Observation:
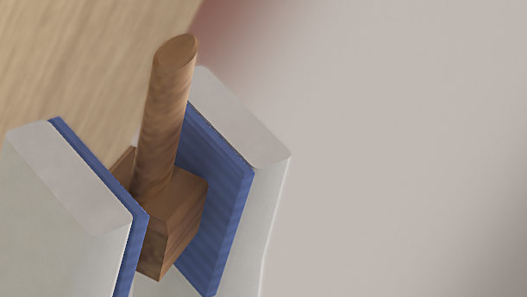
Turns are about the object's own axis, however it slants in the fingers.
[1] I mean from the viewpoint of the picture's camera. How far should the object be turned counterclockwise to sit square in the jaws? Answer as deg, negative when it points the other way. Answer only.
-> -25

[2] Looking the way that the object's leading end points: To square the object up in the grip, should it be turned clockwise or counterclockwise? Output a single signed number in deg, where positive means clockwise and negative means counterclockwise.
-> -25
